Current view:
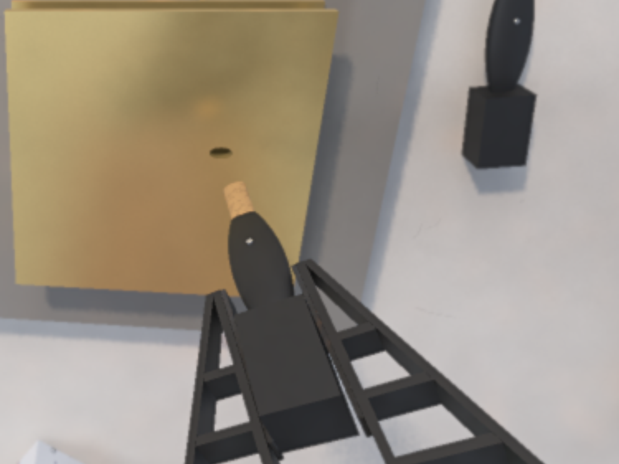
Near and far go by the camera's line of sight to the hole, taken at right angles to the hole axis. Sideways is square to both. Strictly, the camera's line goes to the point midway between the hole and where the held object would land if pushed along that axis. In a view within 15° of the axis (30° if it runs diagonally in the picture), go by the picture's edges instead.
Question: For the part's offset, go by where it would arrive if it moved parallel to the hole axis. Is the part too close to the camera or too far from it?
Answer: Too close
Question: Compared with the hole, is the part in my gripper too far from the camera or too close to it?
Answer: It's too close to the camera.
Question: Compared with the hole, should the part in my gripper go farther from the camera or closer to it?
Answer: It should go farther from the camera.
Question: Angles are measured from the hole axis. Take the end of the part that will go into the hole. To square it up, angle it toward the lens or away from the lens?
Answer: Away from the lens
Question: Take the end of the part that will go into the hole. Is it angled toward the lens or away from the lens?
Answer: Toward the lens
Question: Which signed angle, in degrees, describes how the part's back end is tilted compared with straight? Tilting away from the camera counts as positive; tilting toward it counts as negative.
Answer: +7°
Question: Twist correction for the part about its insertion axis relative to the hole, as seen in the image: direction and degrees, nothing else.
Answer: clockwise 27°
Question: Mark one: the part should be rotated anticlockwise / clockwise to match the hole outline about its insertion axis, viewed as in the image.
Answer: clockwise
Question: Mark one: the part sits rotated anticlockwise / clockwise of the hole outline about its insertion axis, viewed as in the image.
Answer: anticlockwise
